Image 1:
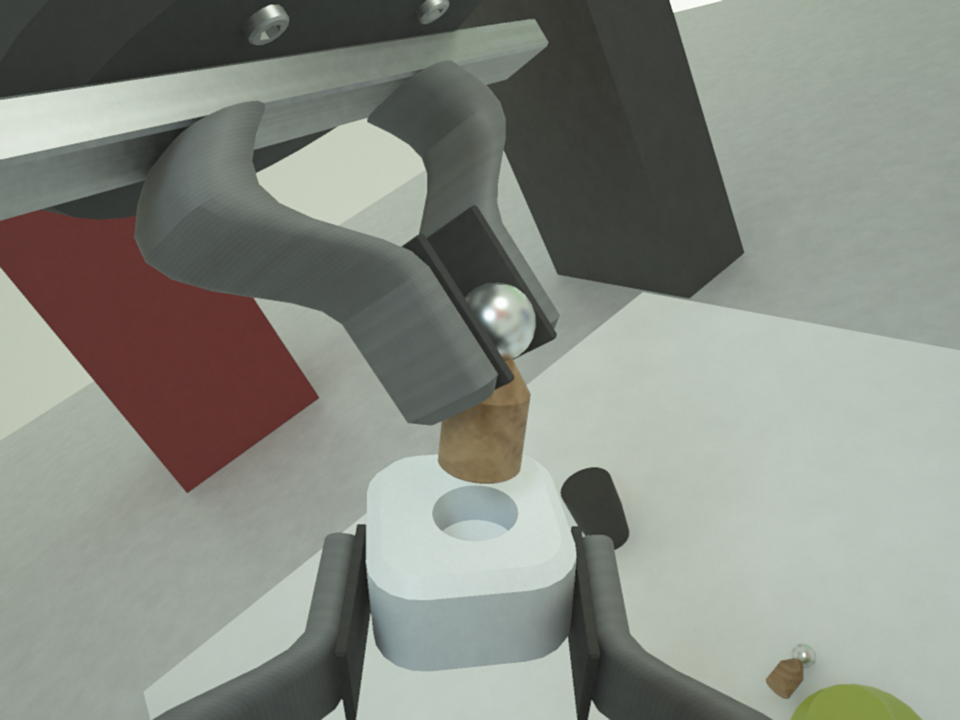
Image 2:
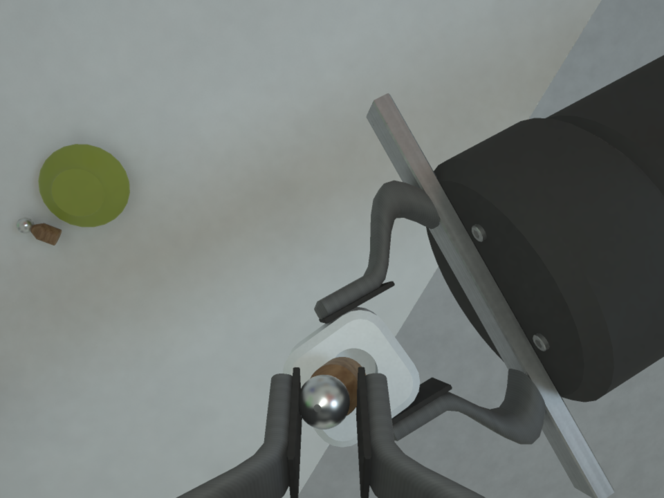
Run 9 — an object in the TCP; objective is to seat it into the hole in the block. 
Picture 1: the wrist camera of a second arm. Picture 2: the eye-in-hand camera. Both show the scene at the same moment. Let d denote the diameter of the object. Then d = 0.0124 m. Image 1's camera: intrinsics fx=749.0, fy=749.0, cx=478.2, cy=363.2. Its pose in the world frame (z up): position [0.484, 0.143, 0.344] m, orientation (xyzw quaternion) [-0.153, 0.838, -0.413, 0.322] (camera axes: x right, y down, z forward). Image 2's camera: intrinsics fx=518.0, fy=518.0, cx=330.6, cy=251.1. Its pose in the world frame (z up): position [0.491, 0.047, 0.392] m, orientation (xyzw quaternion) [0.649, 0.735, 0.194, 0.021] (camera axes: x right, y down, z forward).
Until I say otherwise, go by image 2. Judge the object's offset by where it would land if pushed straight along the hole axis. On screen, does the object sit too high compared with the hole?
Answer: No

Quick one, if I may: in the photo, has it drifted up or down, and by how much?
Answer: Down, 1 mm

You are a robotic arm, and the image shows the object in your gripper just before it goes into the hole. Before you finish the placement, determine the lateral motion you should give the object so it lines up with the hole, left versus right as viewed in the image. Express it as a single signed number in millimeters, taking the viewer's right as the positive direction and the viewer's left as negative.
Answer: +3 mm

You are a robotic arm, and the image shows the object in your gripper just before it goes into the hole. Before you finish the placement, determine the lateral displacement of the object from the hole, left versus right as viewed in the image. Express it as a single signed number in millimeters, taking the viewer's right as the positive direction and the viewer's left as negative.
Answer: -3 mm

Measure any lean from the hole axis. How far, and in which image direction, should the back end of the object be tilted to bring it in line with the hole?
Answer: 12° to the right

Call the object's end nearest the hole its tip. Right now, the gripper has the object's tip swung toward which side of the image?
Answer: Right

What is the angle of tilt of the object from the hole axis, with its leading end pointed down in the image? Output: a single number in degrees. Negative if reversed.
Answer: 0

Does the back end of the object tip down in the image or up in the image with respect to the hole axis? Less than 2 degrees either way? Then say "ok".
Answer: ok

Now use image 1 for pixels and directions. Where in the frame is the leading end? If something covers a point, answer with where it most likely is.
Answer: (478, 466)

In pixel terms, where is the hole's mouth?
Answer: (475, 511)

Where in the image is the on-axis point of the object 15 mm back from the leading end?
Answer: (490, 370)

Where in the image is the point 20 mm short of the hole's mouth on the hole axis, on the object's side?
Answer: (474, 396)

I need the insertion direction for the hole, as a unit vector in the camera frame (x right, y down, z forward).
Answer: [0.00, 0.88, 0.48]

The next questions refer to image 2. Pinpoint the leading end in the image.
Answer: (343, 381)

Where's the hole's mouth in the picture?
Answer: (353, 372)

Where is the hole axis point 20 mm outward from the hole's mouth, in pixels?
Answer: (358, 389)

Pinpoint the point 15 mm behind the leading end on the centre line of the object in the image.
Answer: (330, 394)

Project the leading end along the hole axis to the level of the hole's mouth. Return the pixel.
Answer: (342, 376)

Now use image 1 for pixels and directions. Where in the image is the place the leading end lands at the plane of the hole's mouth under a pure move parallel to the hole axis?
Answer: (478, 498)

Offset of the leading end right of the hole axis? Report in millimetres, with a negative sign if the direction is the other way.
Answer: 1
